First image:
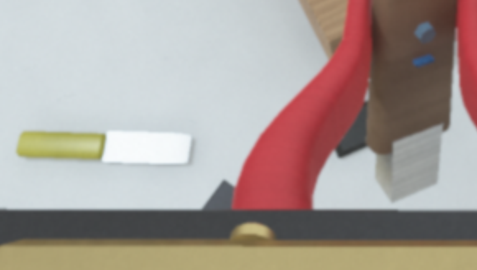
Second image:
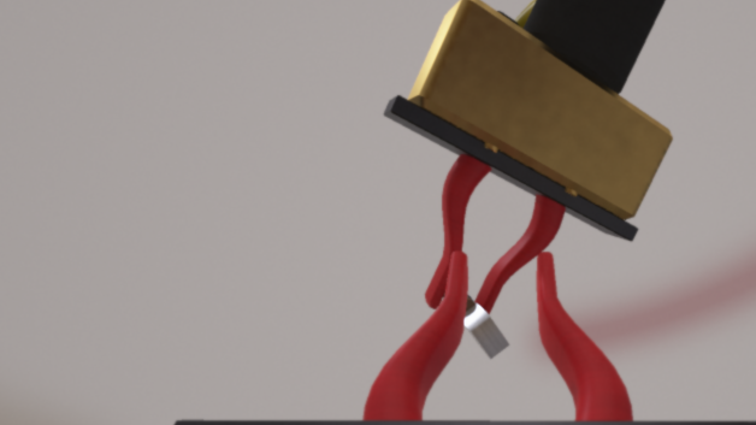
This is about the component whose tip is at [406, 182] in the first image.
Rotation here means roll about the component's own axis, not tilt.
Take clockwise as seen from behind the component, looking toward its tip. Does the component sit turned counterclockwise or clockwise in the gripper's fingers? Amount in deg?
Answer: Counterclockwise, 31°

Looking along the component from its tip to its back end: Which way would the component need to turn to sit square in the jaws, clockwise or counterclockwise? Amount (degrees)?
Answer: Counterclockwise, 31°

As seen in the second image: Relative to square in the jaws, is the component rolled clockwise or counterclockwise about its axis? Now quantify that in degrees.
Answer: Clockwise, 31°

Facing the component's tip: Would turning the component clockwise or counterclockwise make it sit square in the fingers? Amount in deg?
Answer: Counterclockwise, 31°

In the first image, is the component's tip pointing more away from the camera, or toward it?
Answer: Away
